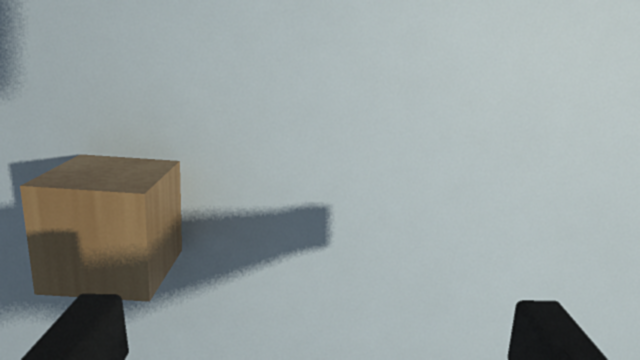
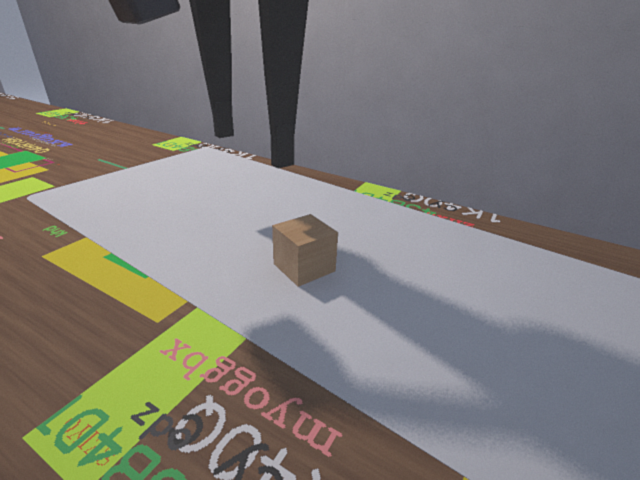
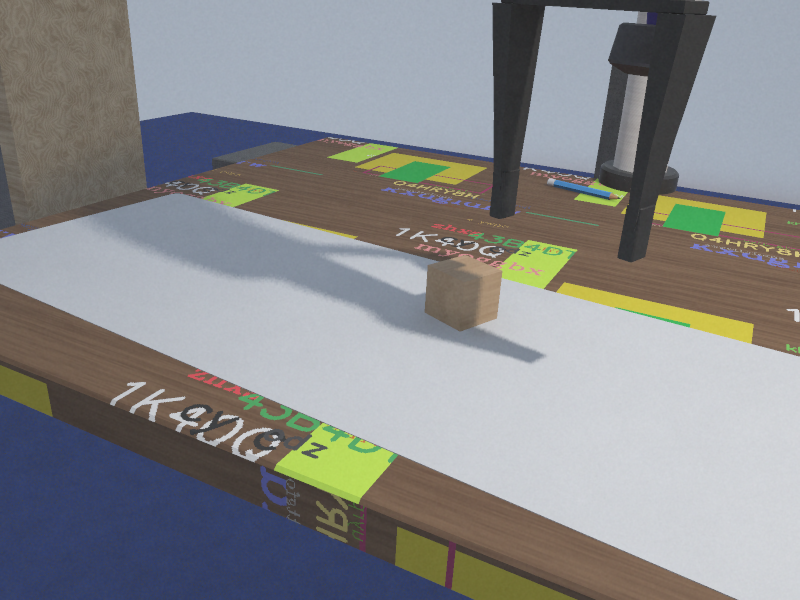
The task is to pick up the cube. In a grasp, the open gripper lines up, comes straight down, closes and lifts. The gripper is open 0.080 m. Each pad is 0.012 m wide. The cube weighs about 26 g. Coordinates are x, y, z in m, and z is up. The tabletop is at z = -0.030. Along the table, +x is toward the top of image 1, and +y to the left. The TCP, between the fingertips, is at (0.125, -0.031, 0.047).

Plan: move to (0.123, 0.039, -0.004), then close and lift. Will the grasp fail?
No.

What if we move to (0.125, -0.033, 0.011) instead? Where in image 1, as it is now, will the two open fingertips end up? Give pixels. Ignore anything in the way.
(185, 248) and (470, 252)

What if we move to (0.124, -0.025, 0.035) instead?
(123, 299) and (467, 305)

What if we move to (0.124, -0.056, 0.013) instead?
(265, 257) and (554, 261)

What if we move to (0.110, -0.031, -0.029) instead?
(212, 237) and (428, 240)

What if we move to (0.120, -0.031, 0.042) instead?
(137, 331) and (499, 336)
